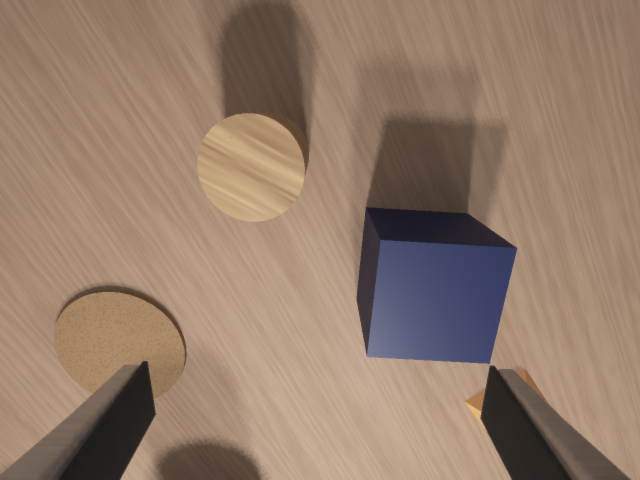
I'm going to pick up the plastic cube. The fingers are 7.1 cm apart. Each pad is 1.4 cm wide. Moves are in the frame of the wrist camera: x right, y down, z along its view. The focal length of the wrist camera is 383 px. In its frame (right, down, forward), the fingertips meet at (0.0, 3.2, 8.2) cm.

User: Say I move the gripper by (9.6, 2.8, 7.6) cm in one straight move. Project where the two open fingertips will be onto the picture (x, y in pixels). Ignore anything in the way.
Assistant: (465, 384) and (637, 387)

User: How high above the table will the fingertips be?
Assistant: 9.2 cm

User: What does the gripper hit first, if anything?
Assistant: Nothing

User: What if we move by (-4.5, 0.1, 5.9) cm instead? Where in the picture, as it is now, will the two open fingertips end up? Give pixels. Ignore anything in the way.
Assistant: (100, 329) and (294, 331)

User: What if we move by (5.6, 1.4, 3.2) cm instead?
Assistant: (387, 394) and (627, 397)
